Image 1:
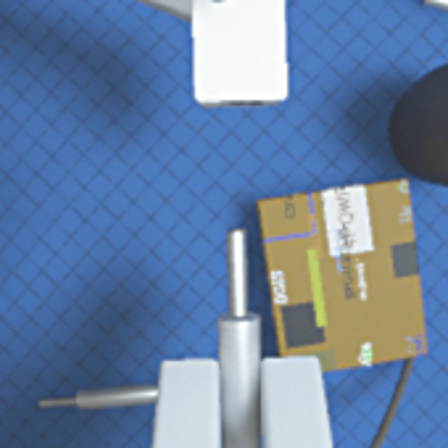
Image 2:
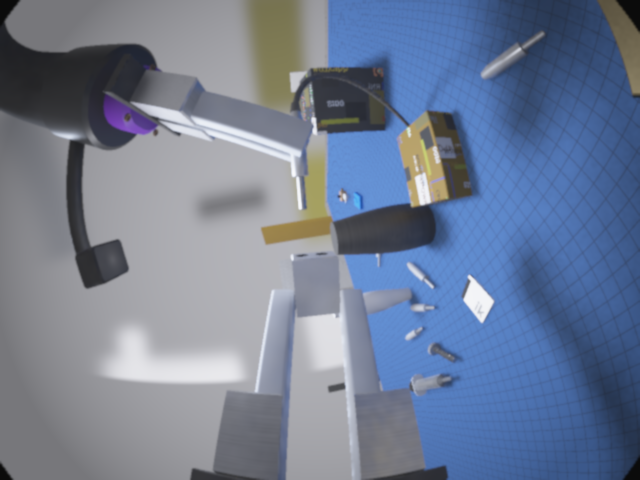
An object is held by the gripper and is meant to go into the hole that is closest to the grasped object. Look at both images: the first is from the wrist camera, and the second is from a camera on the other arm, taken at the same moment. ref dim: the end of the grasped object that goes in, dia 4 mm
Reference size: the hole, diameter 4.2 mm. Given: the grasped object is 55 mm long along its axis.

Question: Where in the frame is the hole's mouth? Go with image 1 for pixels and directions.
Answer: (246,101)
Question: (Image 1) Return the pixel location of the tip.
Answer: (236,229)
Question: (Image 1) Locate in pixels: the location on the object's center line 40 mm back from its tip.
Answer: (241,415)
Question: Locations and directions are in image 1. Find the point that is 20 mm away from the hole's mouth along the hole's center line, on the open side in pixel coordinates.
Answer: (249,205)
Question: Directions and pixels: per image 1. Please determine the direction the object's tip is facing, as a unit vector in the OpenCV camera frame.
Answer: [-0.03, -0.99, -0.15]
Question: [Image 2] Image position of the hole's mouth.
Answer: (301,255)
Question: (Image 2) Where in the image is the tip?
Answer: (303,209)
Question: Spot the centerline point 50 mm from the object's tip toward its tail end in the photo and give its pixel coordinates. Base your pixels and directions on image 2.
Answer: (296,119)
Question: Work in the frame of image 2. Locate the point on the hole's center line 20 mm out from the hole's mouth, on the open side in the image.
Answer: (299,219)
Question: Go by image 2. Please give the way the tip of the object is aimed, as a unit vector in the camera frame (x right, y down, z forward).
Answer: [0.08, 0.98, 0.16]
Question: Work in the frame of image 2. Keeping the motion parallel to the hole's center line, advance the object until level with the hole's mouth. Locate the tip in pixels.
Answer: (306,256)
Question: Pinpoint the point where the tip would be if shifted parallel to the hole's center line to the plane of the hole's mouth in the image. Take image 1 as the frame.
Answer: (232,102)
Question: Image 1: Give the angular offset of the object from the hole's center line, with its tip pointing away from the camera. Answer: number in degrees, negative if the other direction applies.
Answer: 1
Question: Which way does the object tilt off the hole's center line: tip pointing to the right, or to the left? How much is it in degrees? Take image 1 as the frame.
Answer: 0 degrees
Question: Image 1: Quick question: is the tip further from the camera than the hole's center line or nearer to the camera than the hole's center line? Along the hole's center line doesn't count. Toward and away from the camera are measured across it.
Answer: further
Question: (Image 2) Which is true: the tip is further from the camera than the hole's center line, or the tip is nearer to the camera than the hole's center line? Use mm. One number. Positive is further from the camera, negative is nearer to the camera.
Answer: -3
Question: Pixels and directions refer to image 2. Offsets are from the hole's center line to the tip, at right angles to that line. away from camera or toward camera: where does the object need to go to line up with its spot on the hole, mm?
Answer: away from camera, 3 mm
